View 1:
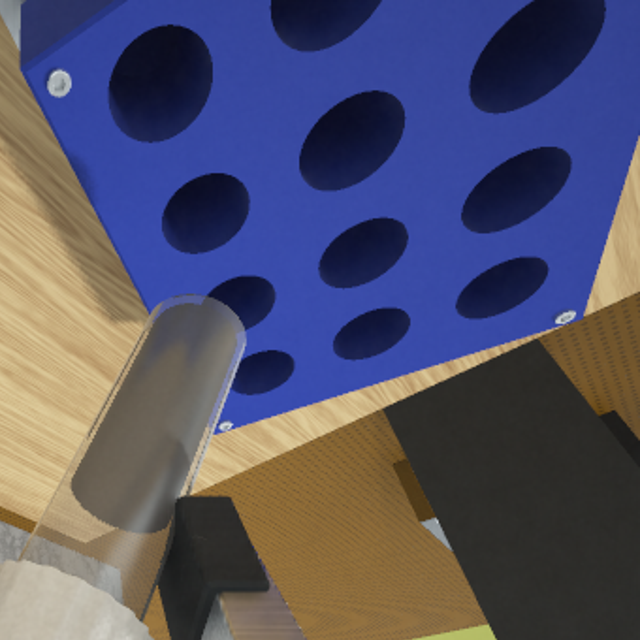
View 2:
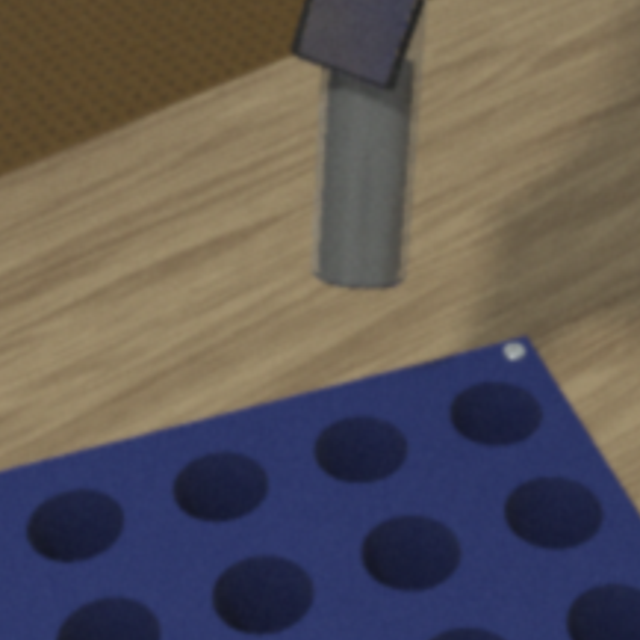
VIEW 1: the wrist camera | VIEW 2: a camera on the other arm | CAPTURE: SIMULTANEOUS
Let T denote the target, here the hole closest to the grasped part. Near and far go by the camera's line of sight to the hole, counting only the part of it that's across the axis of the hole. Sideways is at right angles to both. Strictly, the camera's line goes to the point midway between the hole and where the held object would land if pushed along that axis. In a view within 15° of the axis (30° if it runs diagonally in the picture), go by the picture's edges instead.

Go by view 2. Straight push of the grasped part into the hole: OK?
No. Tilt the grasped part's back end 5.8° left and 25.6° to the near side, pivoting on its tip. Shift the grasped part 0.9 mm left and 8.7 mm to the near side. Then push it straight in.
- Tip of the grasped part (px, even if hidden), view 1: [195, 333]
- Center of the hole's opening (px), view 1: [204, 216]
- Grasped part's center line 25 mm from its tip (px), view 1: [153, 425]
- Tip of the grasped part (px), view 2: [358, 278]
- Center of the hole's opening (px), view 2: [360, 449]
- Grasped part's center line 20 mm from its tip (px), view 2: [364, 175]
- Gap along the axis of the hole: 38.2 mm
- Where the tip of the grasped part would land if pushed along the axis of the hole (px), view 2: [364, 419]
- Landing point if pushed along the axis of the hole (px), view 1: [166, 220]
